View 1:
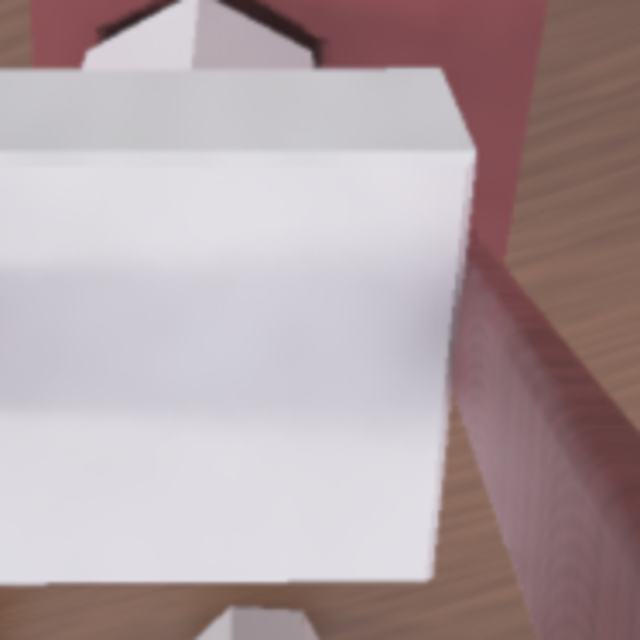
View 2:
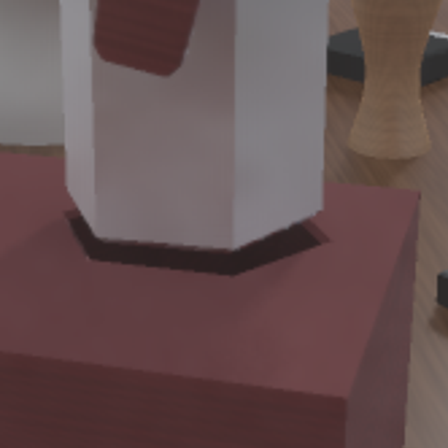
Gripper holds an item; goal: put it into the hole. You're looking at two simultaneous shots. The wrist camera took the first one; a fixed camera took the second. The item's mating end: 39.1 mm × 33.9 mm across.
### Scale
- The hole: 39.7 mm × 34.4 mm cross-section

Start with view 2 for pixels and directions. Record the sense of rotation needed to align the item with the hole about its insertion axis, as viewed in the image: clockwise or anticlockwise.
clockwise
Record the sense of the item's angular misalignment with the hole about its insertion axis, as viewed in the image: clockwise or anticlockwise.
anticlockwise
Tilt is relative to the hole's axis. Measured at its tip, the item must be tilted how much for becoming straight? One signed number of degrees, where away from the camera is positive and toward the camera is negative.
-3.6°
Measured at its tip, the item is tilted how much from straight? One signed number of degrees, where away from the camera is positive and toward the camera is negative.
+3.6°
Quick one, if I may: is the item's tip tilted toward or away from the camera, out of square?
Away
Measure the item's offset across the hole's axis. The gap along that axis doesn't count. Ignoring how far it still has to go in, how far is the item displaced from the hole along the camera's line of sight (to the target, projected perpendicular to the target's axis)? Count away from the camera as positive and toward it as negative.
+2 mm
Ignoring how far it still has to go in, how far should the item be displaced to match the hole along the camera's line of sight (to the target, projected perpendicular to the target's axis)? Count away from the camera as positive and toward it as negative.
-2 mm
